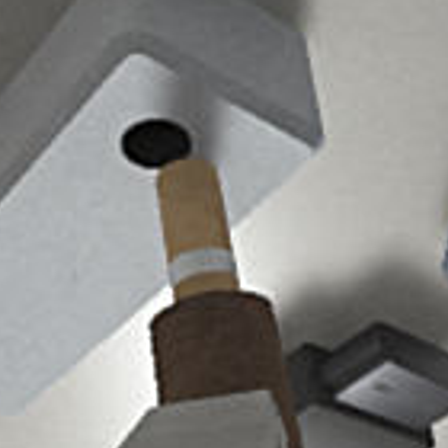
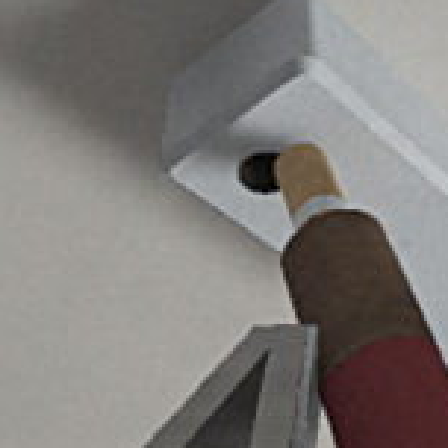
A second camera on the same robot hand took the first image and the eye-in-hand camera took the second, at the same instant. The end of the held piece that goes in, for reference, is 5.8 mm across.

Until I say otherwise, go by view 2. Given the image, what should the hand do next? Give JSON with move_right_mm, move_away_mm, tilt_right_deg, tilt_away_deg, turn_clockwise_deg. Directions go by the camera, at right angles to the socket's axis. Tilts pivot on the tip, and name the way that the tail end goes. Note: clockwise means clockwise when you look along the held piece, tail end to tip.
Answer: {"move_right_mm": -3.7, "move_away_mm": 1.9, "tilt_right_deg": -12, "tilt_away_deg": 5, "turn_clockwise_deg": 0}
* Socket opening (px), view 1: (156, 144)
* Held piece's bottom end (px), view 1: (186, 175)
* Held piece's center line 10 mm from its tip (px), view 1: (203, 273)
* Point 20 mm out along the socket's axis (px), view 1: (155, 336)
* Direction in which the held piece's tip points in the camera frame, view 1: [-0.19, -0.81, 0.56]
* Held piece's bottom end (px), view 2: (300, 163)
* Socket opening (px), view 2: (266, 173)
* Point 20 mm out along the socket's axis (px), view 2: (264, 325)
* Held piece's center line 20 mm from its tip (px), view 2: (351, 296)
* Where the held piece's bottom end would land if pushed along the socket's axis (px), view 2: (300, 158)
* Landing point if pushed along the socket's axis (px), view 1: (186, 170)
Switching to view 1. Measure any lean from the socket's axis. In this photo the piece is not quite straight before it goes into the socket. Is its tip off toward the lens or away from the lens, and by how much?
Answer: Toward the lens, 10°
